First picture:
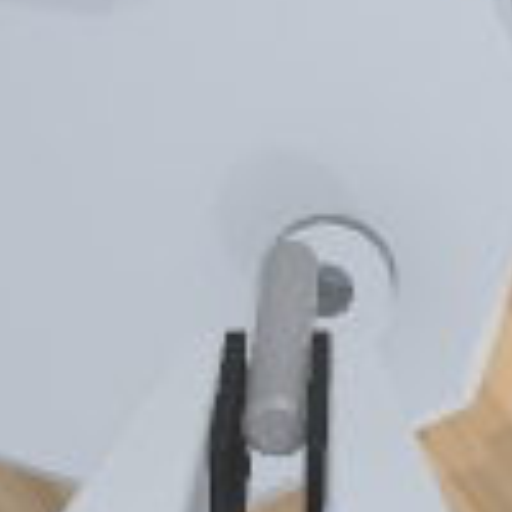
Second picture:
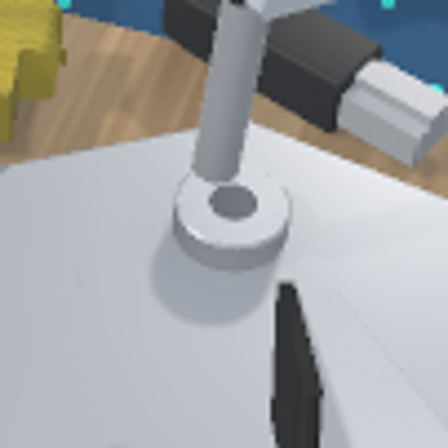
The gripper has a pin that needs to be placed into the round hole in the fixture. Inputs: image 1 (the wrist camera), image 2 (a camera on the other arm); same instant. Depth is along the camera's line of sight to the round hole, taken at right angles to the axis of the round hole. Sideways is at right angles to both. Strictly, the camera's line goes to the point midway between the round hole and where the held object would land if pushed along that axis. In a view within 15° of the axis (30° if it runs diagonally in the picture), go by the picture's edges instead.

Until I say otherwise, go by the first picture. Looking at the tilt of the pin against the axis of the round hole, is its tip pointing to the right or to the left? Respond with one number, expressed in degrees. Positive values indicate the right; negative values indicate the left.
-9
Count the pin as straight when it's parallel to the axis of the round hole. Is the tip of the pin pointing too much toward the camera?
Yes
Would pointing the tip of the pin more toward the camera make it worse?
Yes
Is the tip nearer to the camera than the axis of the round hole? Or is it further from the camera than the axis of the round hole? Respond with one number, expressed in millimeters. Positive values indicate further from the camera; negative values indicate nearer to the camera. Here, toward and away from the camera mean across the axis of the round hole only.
-4.4
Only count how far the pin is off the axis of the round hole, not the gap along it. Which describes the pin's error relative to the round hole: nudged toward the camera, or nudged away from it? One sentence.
It's nudged toward the camera.
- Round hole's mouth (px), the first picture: (325, 290)
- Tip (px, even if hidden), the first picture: (290, 262)
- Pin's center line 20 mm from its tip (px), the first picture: (282, 351)
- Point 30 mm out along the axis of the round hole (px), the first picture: (287, 378)
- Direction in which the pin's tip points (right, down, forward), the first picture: [0.00, -0.36, 0.93]
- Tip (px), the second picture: (214, 173)
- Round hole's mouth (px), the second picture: (233, 202)
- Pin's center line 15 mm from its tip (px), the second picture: (234, 68)
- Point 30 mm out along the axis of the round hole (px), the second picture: (259, 23)
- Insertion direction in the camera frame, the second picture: [-0.03, 0.68, 0.73]
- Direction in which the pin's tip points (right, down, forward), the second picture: [-0.11, 0.79, 0.61]
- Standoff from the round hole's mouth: 10.9 mm
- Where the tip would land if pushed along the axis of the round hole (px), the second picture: (206, 232)
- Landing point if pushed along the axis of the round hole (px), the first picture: (304, 237)
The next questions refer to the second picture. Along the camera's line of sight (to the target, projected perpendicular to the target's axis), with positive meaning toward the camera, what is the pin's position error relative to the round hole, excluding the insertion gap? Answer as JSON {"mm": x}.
{"mm": 5.6}
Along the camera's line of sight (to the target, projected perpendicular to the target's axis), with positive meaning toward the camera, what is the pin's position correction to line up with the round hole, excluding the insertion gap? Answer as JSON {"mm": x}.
{"mm": -5.6}
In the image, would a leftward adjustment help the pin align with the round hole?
No
